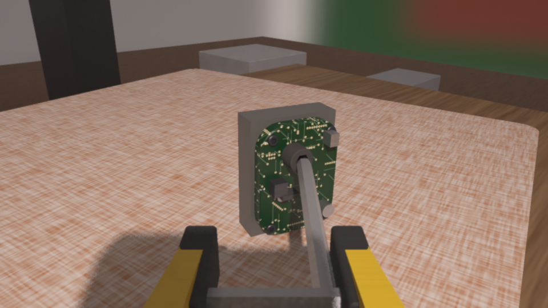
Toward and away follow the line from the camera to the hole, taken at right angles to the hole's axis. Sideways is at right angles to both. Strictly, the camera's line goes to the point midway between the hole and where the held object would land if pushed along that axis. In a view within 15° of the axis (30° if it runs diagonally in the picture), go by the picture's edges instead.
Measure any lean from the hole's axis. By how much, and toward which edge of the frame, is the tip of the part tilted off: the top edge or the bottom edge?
16° toward the top edge

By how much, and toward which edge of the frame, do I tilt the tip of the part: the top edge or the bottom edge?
16° toward the bottom edge

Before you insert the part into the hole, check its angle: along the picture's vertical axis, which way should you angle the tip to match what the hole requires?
Down

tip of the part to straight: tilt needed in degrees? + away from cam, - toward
-22°
